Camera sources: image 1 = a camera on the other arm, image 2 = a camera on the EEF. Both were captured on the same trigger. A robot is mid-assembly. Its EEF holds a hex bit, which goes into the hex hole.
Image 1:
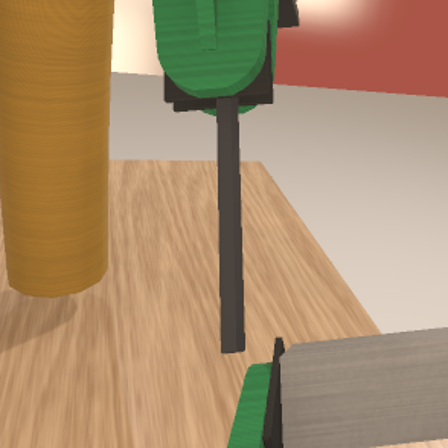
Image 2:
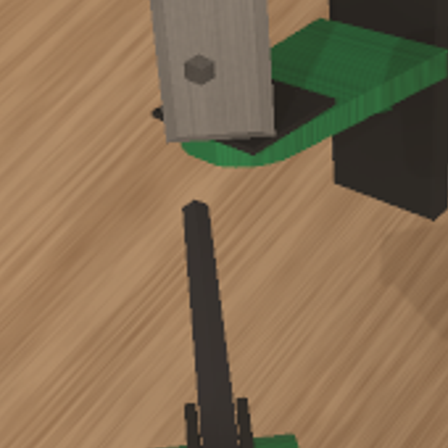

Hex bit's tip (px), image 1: (233, 352)
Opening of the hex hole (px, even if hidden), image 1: (356, 339)
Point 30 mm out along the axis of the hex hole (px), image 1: (342, 178)
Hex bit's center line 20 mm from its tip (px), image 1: (230, 240)
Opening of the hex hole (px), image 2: (199, 70)
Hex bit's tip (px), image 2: (195, 211)
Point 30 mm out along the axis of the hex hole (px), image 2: (193, 188)
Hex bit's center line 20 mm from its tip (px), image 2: (204, 296)
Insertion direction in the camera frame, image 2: [0.01, -0.47, 0.88]
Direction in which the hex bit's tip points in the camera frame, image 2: [-0.07, -0.46, 0.89]
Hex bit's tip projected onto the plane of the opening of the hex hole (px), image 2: (195, 210)
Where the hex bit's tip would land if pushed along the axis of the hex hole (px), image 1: (233, 354)

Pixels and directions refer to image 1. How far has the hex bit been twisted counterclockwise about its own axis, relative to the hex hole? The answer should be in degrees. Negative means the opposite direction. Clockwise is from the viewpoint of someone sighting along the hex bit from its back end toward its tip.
0

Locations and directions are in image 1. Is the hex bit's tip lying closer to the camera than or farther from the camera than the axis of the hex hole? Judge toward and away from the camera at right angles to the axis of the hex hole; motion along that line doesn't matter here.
Farther

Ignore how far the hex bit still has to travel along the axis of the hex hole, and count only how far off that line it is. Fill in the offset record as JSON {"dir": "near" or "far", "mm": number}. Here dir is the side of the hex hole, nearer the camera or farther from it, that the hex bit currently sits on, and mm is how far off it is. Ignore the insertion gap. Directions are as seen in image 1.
{"dir": "far", "mm": 5.7}

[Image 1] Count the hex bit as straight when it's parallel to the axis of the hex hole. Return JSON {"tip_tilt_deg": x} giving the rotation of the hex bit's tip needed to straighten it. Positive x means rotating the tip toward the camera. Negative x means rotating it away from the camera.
{"tip_tilt_deg": 5}

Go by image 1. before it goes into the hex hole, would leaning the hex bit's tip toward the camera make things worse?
no

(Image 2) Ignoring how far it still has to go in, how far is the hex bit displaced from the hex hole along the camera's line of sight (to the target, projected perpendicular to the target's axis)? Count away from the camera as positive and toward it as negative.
+22.2 mm
